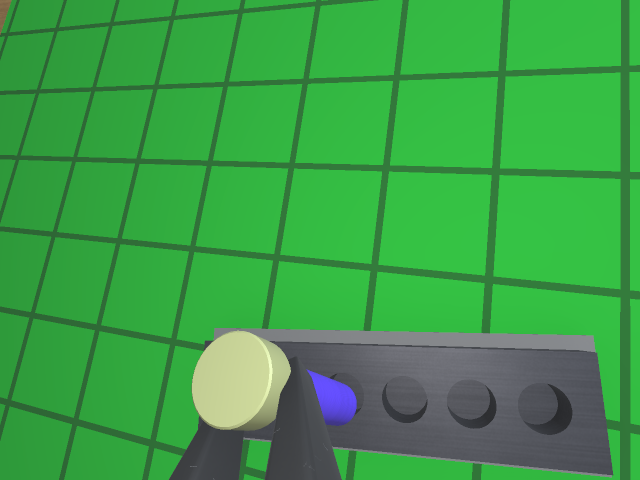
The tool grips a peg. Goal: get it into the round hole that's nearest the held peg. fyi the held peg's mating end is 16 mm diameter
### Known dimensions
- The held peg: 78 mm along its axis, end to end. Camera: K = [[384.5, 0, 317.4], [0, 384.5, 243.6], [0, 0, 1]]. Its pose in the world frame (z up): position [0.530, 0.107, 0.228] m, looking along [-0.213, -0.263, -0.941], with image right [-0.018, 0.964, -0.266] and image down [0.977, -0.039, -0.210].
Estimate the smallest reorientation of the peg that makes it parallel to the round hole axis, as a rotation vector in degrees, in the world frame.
[-8, 13, 0]
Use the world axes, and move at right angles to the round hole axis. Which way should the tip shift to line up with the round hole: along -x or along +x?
-x
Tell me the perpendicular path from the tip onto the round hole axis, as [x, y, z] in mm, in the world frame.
[-2.0, 0.0, 0.0]
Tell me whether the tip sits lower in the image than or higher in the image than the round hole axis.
lower
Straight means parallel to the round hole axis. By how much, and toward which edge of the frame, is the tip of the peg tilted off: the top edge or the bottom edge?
14° toward the bottom edge
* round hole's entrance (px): (342, 395)
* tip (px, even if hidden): (338, 404)
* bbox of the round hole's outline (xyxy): [322, 373, 363, 418]
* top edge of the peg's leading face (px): (339, 386)
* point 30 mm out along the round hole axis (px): (325, 408)
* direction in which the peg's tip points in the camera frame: [0.38, 0.42, 0.82]
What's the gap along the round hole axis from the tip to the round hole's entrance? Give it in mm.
Hard to tell from nearly end-on: probably 5 to 24 mm. A side view would settle it.
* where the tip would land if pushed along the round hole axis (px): (342, 400)
